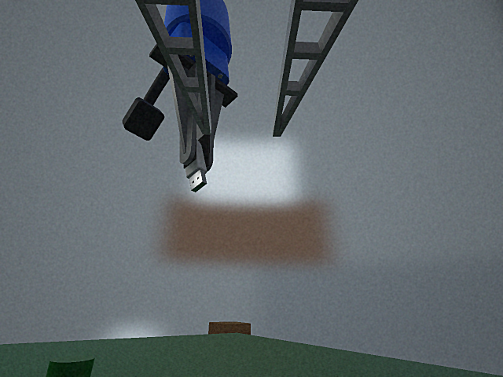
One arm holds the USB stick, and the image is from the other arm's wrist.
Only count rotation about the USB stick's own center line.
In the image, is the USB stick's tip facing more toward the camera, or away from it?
Toward

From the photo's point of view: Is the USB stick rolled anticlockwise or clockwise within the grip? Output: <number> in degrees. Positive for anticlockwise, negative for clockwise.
-7

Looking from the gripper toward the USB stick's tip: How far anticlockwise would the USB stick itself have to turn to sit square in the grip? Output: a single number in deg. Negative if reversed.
-7

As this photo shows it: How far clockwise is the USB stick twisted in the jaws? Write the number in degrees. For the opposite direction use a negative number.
7
